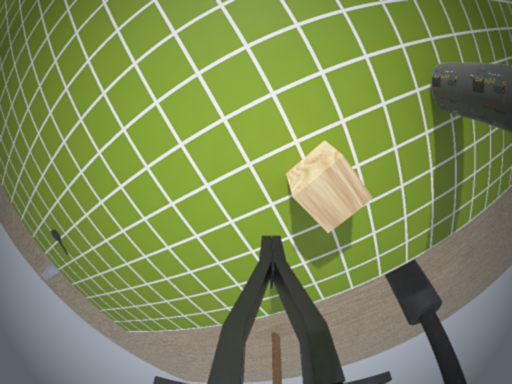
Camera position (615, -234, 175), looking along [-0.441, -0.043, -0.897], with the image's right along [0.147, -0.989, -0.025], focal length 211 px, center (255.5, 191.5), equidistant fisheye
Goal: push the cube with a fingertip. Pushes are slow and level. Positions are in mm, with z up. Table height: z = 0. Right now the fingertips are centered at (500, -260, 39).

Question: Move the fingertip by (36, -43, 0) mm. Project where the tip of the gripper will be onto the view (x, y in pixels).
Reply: (331, 216)

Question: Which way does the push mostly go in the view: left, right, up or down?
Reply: right

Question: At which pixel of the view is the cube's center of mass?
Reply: (327, 184)

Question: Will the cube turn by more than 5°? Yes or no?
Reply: Yes

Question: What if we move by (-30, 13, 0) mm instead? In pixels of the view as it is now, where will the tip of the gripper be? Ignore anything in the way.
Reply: (250, 267)

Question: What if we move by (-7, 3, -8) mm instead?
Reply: (265, 245)

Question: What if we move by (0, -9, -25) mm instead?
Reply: (278, 229)

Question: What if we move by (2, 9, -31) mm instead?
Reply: (260, 221)

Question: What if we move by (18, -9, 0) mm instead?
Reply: (285, 229)

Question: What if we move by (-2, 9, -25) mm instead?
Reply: (260, 228)
